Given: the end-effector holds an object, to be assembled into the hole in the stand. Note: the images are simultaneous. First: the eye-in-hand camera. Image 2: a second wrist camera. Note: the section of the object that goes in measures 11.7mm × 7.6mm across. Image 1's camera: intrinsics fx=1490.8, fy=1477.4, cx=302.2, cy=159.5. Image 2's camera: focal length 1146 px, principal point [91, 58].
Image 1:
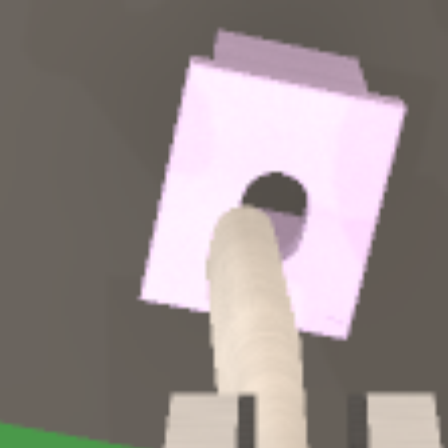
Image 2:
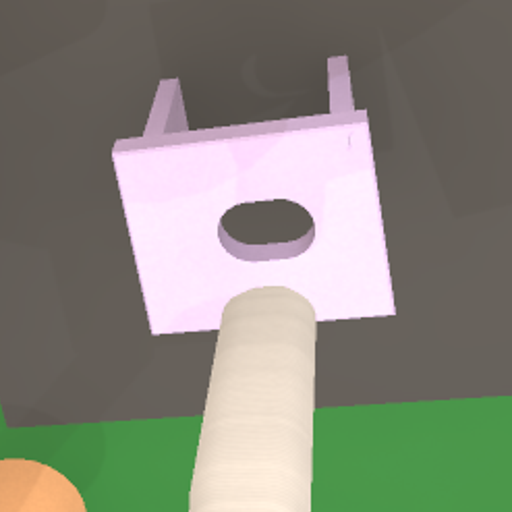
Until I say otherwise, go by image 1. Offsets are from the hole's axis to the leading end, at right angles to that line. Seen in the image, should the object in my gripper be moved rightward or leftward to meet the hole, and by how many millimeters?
Rightward, 4.4 mm
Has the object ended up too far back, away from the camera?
No
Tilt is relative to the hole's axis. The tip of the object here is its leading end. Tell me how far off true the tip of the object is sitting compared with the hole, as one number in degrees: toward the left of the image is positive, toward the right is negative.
3°
